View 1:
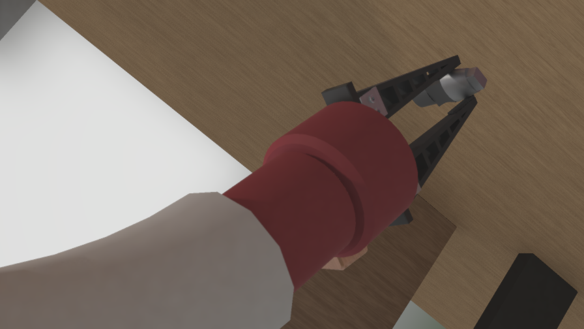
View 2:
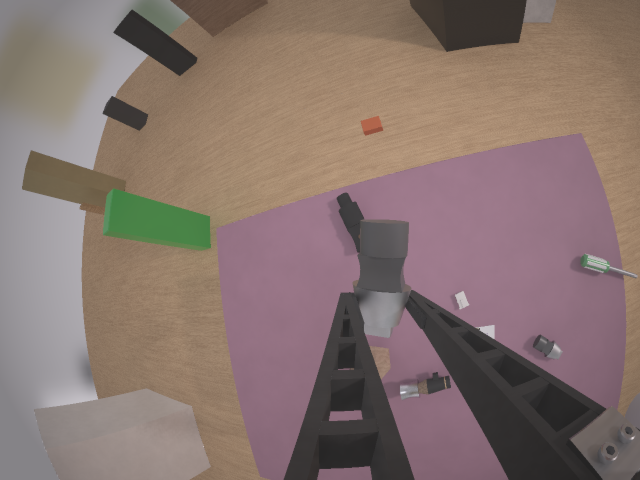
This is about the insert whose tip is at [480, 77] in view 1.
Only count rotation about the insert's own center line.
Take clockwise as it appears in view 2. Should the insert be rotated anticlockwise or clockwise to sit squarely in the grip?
Anticlockwise
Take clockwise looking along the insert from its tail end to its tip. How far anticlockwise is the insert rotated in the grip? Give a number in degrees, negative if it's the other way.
-25
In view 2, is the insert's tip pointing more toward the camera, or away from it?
Away
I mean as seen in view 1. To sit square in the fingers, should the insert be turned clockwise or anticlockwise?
Clockwise
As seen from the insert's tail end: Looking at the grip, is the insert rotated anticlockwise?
No
